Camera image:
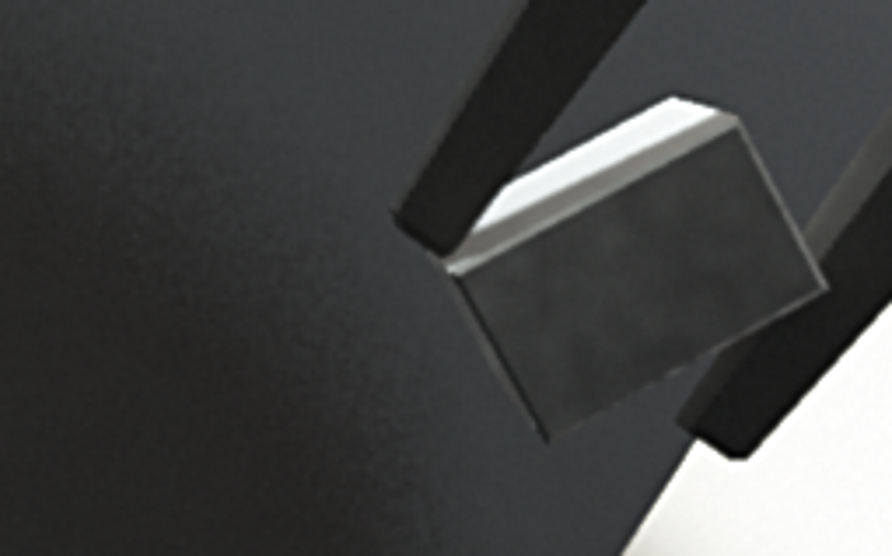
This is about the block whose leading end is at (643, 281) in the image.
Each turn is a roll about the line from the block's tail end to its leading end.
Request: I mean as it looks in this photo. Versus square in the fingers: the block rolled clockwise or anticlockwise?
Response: Clockwise
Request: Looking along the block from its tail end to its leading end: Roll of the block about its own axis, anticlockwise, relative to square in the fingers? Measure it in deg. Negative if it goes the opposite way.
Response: +25
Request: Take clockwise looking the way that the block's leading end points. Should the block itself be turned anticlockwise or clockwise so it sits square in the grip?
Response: Clockwise
